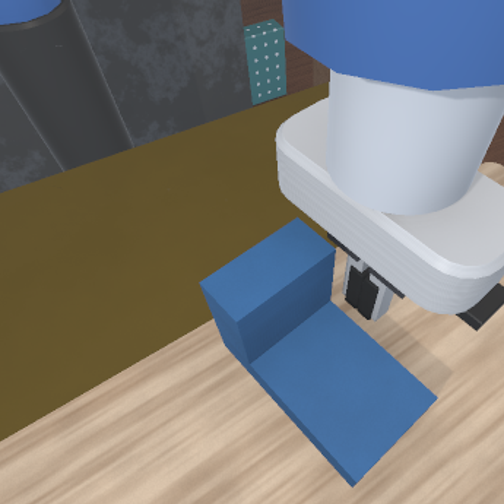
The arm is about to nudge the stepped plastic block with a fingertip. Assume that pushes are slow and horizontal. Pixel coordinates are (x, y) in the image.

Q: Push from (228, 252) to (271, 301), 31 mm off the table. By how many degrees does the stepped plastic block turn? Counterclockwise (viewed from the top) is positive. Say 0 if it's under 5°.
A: 0
